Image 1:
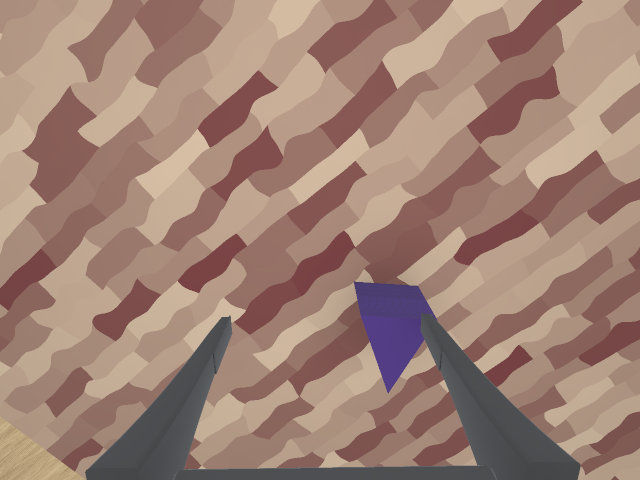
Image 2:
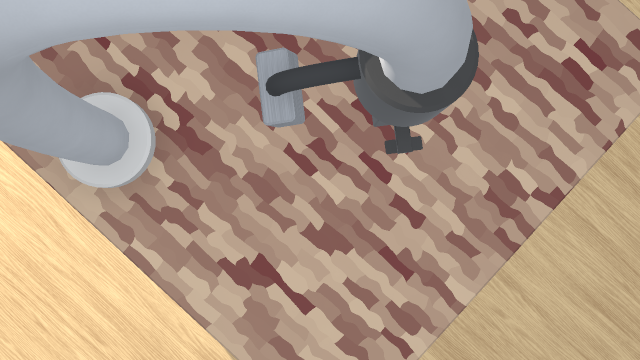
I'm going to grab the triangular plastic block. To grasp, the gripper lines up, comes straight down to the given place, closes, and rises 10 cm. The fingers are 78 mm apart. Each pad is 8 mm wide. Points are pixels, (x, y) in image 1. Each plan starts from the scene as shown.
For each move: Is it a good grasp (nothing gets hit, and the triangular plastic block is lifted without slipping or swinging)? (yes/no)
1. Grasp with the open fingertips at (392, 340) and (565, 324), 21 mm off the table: no
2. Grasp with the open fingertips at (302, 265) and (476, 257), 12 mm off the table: no
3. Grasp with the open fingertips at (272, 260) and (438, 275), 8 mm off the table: no
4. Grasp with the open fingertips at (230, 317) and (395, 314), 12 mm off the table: no
